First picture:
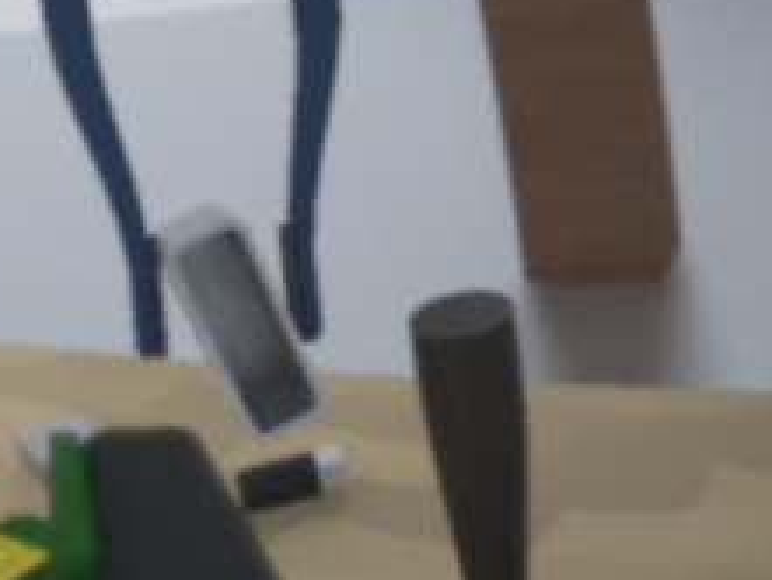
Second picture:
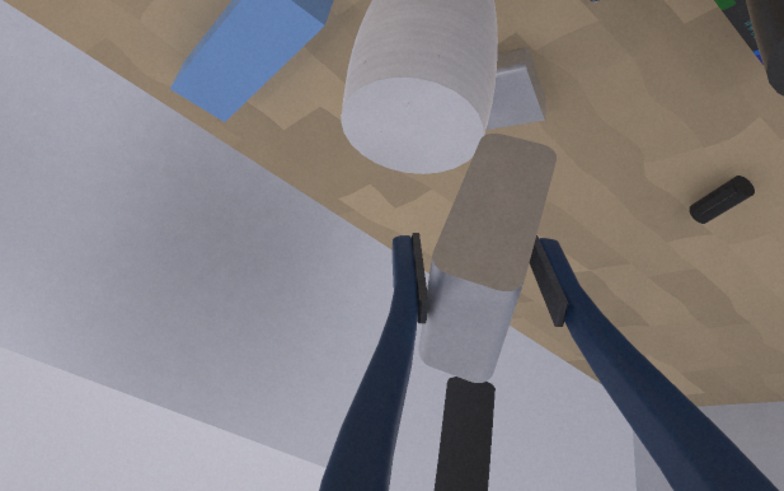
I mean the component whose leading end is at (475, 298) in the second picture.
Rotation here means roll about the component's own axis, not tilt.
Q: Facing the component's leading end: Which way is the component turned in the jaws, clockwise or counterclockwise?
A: Counterclockwise

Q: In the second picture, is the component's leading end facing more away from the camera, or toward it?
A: Away
